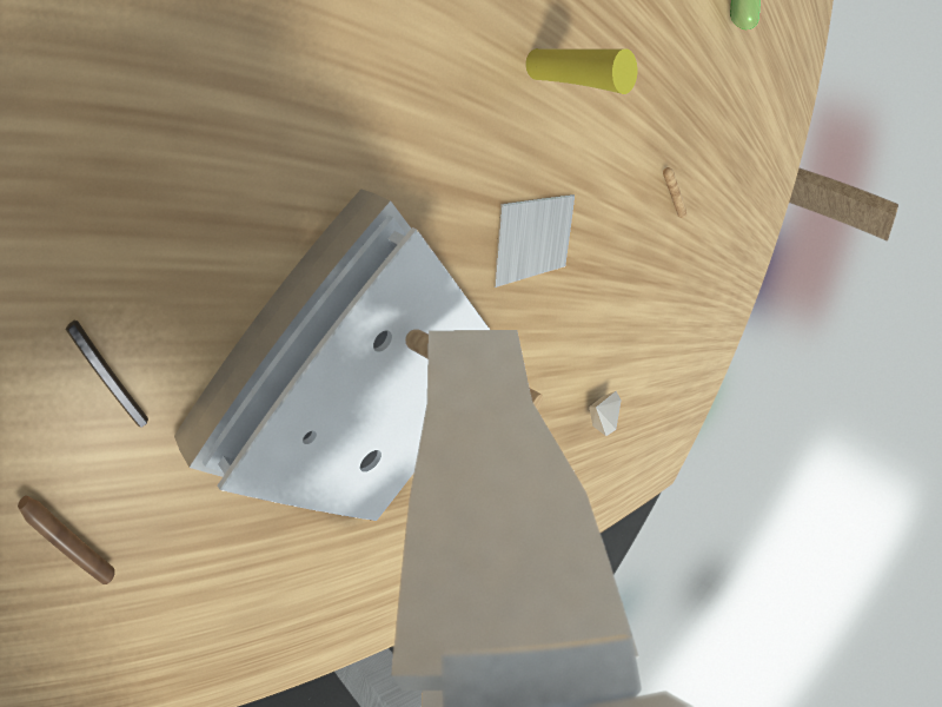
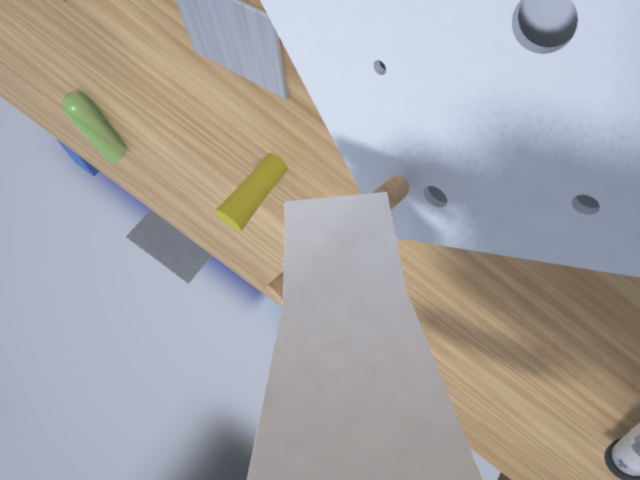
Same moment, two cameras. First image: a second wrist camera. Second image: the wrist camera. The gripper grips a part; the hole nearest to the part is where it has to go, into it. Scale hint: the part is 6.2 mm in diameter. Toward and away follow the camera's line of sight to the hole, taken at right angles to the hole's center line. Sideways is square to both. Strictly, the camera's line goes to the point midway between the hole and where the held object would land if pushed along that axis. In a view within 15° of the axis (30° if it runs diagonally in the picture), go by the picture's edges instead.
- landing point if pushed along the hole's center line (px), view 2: (408, 177)
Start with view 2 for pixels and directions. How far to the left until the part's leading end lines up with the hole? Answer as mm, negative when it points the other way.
-8
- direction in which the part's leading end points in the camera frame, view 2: [0.72, -0.63, 0.31]
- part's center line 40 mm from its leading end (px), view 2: (285, 287)
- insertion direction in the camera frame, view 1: [-0.73, -0.48, 0.49]
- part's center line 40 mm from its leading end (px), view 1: (526, 400)
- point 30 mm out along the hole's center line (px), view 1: (460, 400)
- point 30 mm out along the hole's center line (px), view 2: (359, 280)
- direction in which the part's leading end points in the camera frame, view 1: [-0.79, -0.41, 0.47]
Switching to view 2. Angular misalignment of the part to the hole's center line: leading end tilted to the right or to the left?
right
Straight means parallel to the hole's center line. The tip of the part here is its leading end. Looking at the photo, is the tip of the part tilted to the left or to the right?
To the right.
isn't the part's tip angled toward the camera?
yes
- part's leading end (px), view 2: (404, 180)
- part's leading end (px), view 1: (408, 335)
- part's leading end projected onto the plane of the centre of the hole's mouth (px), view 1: (405, 333)
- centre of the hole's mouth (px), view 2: (435, 196)
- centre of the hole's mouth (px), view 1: (382, 341)
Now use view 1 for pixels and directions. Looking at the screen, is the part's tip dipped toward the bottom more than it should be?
Yes
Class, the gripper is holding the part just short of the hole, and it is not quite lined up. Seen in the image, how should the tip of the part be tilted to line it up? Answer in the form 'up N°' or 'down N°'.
up 6°
